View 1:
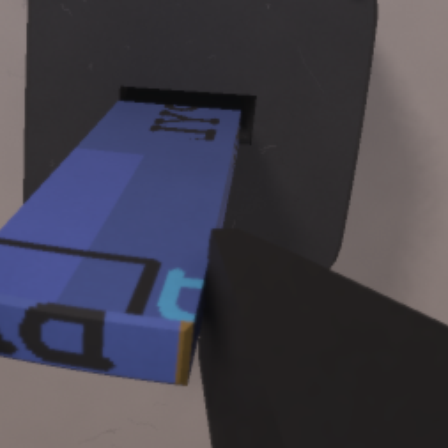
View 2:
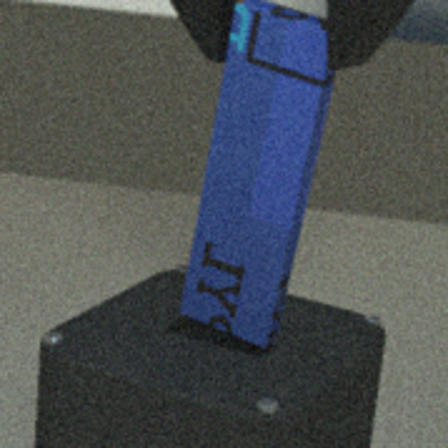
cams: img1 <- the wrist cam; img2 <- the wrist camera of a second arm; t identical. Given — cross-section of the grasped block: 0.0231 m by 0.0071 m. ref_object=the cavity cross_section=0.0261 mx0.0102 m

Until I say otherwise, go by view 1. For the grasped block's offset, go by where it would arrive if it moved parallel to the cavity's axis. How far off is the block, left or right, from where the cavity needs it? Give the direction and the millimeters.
1.5 mm left

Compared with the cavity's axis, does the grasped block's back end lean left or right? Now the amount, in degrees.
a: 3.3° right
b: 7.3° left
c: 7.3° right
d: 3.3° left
b

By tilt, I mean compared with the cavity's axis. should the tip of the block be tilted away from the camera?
no

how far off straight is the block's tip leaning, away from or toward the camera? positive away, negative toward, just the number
+5.4°

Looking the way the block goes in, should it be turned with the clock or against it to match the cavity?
With it

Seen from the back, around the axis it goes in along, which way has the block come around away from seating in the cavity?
Counterclockwise

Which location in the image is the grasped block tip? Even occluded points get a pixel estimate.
[178, 123]

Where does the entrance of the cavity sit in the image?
[186, 116]

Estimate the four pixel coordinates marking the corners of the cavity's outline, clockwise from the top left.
[120, 86], [256, 95], [251, 144], [117, 135]

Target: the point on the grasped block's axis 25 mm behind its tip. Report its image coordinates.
[157, 164]

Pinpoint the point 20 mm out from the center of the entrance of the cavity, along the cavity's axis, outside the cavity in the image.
[187, 156]

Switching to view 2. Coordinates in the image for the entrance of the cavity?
[220, 337]

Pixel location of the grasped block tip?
[228, 326]

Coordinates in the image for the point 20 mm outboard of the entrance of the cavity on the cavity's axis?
[228, 259]

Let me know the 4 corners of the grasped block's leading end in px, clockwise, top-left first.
[183, 314], [194, 305], [273, 338], [263, 347]

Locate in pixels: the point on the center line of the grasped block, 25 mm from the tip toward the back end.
[246, 234]

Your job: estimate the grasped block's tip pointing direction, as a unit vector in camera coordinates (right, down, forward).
[-0.16, 0.88, 0.44]

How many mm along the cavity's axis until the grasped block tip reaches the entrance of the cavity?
3.1 mm

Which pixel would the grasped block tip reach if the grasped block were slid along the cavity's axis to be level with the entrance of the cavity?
[226, 338]

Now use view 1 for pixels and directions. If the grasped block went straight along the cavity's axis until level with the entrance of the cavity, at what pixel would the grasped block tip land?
[178, 117]

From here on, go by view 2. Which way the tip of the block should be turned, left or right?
It should be turned to the right.

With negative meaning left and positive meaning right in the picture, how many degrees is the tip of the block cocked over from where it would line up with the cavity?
-4.9°
